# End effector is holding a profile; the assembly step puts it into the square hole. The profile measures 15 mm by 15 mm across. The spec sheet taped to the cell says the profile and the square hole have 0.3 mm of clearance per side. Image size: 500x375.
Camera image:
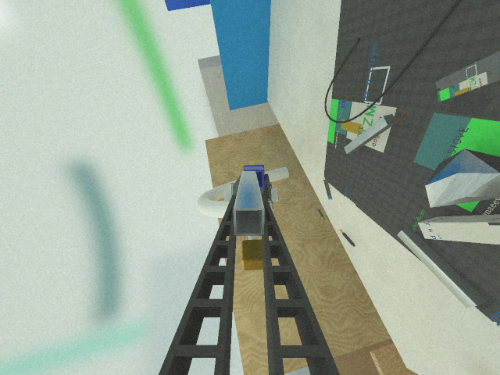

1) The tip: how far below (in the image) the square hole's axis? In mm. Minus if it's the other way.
-1.8
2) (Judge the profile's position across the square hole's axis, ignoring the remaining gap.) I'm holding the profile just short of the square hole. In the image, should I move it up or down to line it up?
down
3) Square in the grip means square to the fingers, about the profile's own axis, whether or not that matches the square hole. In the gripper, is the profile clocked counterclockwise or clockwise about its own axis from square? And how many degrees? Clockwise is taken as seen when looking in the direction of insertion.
0°
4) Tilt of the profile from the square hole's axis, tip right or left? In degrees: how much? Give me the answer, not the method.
0°
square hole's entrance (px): (254, 179)
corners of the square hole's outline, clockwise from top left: (246, 172), (261, 171), (262, 186), (247, 186)
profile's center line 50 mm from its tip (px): (248, 192)
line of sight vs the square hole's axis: 13°
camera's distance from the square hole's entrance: 17.8 cm
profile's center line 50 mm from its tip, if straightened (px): (248, 192)
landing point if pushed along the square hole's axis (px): (248, 177)
